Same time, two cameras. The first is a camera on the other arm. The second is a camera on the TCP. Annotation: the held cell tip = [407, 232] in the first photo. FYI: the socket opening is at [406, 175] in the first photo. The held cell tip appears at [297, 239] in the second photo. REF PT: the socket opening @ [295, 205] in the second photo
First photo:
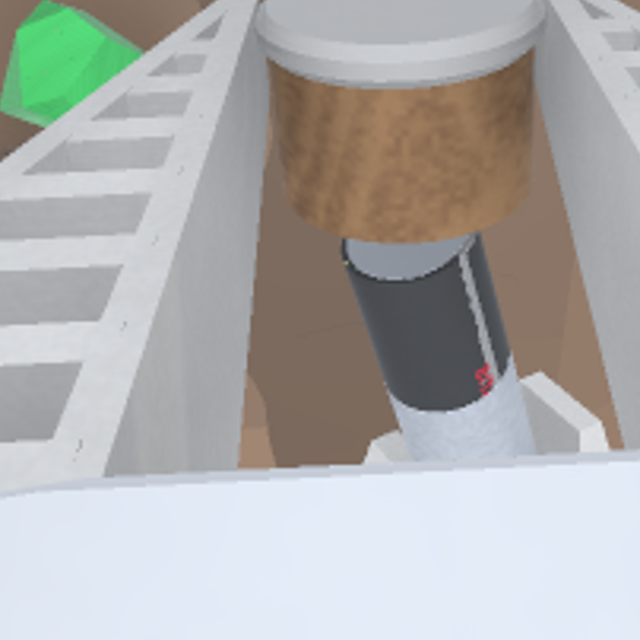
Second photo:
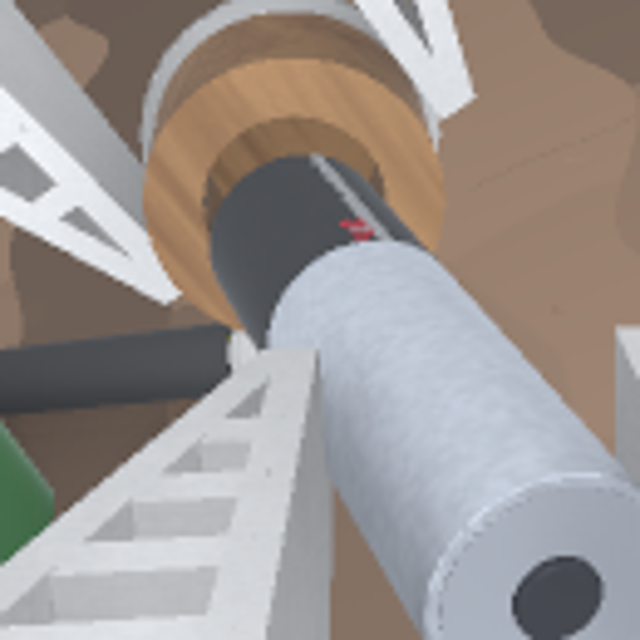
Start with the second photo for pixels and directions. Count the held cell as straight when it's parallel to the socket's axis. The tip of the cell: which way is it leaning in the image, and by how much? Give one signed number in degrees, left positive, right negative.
14°
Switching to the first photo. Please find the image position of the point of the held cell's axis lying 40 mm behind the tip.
[469, 437]
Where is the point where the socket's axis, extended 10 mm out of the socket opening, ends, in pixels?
[410, 243]
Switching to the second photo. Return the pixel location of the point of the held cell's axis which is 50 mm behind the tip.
[474, 483]
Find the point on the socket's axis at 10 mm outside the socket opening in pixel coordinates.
[297, 240]
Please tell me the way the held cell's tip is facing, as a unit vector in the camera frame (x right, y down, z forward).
[-0.34, -0.45, 0.83]
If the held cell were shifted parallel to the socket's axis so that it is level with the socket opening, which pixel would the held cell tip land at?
[295, 209]
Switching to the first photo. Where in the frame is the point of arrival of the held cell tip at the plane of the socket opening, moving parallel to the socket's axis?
[405, 174]
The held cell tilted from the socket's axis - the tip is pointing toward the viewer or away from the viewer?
Toward
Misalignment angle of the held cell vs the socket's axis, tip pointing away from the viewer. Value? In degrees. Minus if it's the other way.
-9
